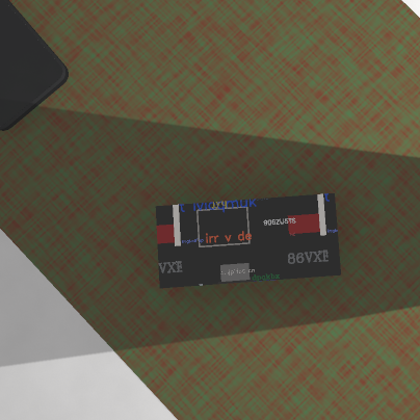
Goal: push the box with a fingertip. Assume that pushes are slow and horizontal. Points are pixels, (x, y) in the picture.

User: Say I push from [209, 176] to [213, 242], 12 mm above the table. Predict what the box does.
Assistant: It slides, and turns counterclockwise by about 30° (seen from above).
